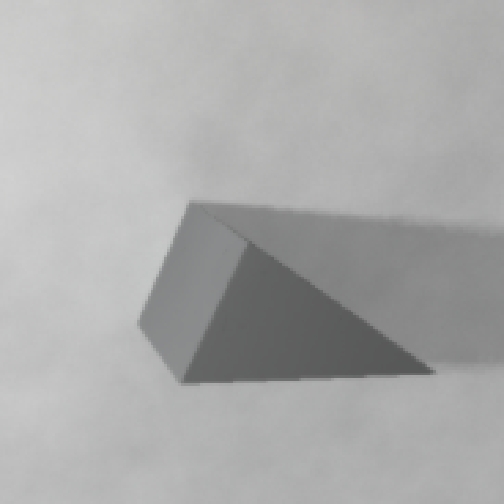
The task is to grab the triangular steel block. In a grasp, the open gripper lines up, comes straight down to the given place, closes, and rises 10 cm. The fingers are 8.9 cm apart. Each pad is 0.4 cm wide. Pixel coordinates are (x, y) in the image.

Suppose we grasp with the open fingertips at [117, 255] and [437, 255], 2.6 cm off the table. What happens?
It slips out as the fingers close.
